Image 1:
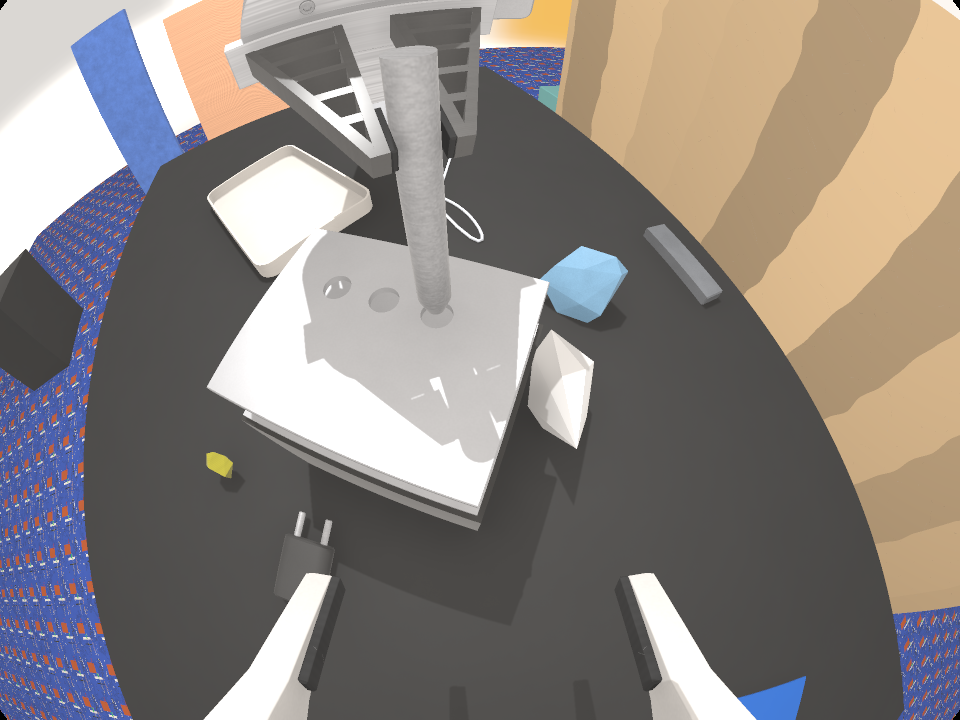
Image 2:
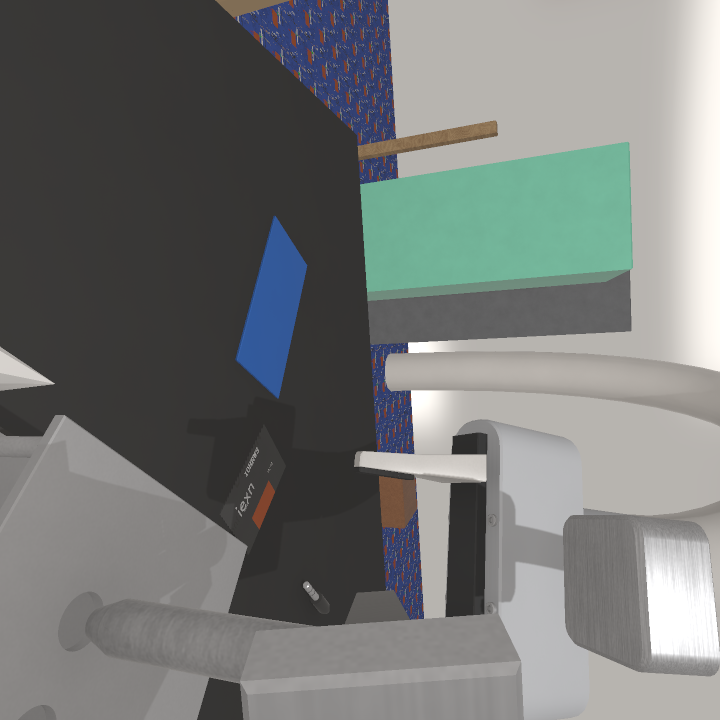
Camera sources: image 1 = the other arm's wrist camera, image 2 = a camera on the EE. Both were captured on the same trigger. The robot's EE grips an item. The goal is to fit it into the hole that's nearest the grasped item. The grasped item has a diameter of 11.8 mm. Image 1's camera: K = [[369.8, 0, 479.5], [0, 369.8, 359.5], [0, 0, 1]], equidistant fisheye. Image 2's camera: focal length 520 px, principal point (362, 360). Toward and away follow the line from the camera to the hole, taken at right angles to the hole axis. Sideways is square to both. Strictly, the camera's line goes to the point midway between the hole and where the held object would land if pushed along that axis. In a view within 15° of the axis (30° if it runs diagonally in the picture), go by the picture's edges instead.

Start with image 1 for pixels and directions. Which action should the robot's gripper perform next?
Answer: It's lined up and straight, so slide it straight in.
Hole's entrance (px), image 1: (436, 314)
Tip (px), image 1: (436, 307)
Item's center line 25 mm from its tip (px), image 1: (429, 259)
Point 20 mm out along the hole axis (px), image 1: (432, 279)
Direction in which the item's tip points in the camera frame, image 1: [-0.02, 0.48, 0.88]
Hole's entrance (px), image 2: (81, 621)
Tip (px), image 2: (97, 623)
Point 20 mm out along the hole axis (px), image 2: (152, 632)
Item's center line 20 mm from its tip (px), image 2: (169, 635)
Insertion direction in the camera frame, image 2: [-0.94, 0.04, 0.33]
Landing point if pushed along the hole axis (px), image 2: (82, 620)
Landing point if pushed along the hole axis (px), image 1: (437, 314)
